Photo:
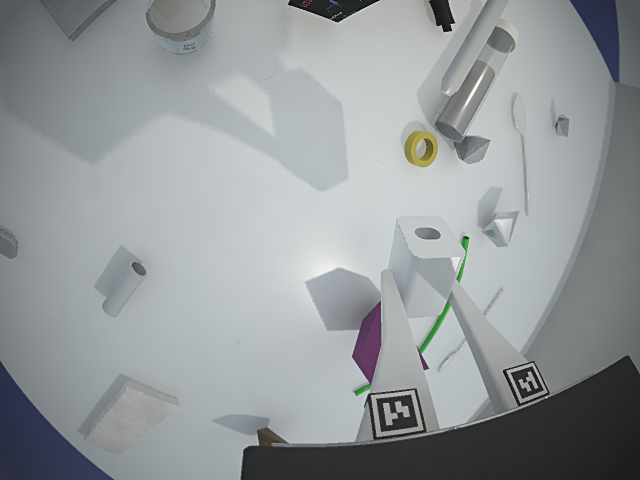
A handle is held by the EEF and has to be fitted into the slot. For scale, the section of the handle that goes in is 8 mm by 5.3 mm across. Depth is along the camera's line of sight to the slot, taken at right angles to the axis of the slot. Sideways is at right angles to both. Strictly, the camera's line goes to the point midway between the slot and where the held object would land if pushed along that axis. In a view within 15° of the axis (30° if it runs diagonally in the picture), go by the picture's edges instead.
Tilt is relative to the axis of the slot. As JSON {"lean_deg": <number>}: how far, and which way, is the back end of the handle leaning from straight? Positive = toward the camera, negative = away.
{"lean_deg": -12}
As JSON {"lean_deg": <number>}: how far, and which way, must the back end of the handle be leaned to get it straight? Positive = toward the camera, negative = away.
{"lean_deg": 12}
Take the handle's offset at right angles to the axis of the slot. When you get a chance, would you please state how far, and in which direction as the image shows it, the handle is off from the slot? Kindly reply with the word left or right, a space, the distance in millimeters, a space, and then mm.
left 2.8 mm
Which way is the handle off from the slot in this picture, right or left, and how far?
Left, 2.8 mm
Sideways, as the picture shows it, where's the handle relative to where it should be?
Too far left
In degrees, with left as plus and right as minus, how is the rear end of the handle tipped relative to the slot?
-23°
